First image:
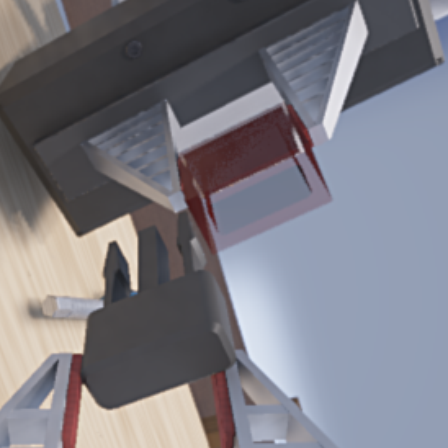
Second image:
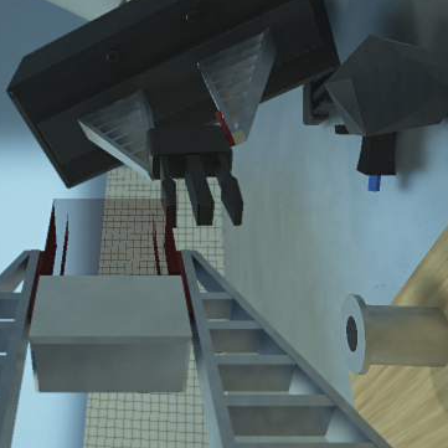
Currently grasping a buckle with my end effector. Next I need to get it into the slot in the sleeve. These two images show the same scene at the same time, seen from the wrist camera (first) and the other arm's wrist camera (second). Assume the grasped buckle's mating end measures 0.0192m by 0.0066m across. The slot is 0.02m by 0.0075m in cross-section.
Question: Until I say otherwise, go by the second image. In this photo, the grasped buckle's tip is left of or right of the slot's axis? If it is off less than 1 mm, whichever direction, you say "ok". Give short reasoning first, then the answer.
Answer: Tip at (205, 215), slot at (110, 223)
Gap along the axis ≈ 0.2 mm
Pushed straight in, it lands at (205, 215)
Its miss has a component of 95.4 px right
Scale that way ≈ 4.26 px/mm
Offset = 95.4 / 4.26 = 22.4 mm
Answer: Right

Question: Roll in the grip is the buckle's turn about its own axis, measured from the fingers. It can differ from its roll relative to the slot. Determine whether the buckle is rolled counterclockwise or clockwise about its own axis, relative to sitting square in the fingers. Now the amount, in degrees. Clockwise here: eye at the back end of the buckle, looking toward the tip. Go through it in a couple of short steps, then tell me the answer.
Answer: Across its tip, its midline runs from (168, 217) to (242, 213)
Square in the fingers, that would run from (171, 229) to (240, 201)
So it's rolled about 24° counterclockwise
Answer: Counterclockwise, 24°

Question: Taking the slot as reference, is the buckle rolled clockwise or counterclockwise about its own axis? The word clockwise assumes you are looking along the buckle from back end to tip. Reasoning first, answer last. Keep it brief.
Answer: Across its tip, its midline runs from (168, 217) to (242, 213)
Matched to the slot, that would run from (168, 215) to (242, 215)
So it's rolled about 3° clockwise
Answer: Clockwise

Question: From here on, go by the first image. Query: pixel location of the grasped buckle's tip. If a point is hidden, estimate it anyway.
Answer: (153, 240)

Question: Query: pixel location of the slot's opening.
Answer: (258, 201)

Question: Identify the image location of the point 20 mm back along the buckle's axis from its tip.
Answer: (154, 291)

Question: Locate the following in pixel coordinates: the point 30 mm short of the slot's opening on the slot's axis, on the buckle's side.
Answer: (287, 278)

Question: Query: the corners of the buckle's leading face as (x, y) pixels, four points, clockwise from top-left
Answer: (107, 242), (186, 210), (198, 237), (121, 268)

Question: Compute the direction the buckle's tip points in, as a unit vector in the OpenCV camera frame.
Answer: [-0.02, -0.53, 0.85]

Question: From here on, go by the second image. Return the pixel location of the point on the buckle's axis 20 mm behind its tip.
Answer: (193, 175)

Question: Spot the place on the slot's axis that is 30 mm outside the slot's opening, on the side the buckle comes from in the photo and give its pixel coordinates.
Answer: (110, 165)

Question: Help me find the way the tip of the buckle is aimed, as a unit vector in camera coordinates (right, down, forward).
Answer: [0.00, 0.53, -0.85]

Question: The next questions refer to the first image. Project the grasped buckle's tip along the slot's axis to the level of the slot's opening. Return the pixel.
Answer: (153, 239)
